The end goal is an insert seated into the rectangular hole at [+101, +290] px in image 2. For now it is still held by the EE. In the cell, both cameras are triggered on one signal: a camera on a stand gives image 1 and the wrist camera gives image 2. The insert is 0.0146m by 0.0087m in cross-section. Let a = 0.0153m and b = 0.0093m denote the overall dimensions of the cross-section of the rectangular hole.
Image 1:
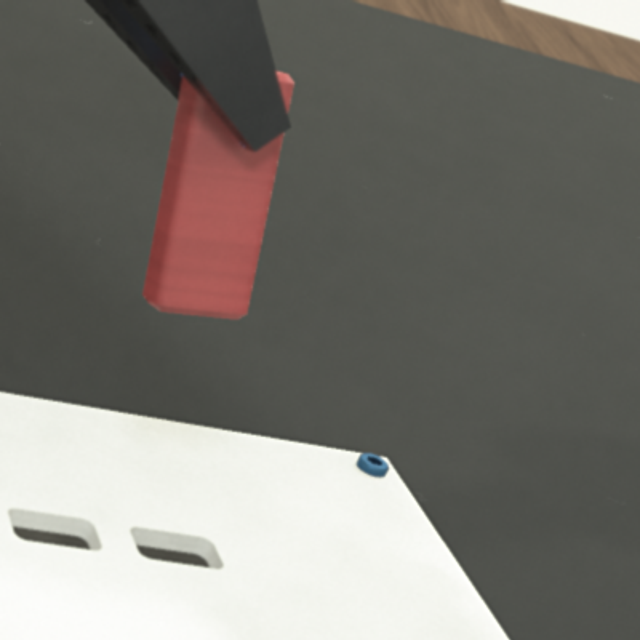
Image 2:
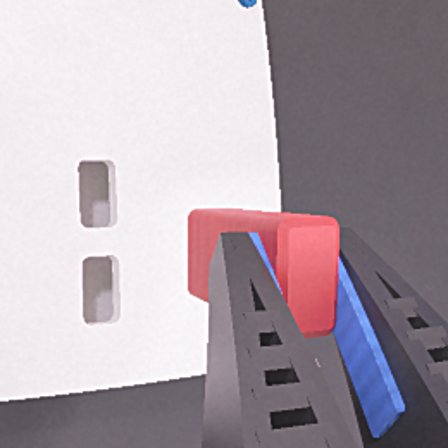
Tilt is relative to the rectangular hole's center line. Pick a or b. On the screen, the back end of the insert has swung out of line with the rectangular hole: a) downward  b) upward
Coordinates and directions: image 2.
a
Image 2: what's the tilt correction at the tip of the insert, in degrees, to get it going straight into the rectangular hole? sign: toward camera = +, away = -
+14°
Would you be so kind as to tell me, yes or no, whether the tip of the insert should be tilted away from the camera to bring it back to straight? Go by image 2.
No
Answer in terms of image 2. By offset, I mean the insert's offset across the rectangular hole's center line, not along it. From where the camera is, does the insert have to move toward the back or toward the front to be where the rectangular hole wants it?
back
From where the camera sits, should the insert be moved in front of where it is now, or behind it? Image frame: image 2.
behind
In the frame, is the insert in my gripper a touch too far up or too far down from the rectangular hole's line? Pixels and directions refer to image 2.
up
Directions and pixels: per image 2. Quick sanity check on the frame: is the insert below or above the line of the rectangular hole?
Above
